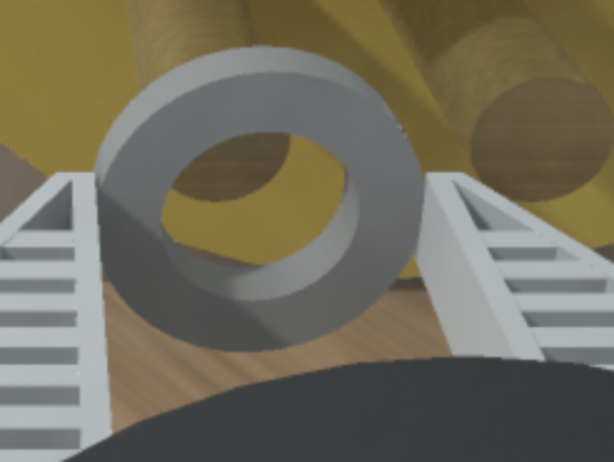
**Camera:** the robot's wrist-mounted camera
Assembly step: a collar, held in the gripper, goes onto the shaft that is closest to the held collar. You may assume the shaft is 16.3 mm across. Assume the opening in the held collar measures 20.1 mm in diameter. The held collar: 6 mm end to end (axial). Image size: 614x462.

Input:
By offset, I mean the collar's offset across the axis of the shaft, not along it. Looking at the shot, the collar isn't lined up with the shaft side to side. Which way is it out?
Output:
Right
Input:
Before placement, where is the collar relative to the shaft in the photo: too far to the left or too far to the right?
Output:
It's too far to the right.
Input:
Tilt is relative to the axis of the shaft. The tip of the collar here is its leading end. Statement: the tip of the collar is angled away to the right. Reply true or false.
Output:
false
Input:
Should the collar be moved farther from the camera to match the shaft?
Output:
Yes
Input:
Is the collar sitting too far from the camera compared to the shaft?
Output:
No
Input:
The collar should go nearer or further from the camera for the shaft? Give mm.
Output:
Further, 0.8 mm.
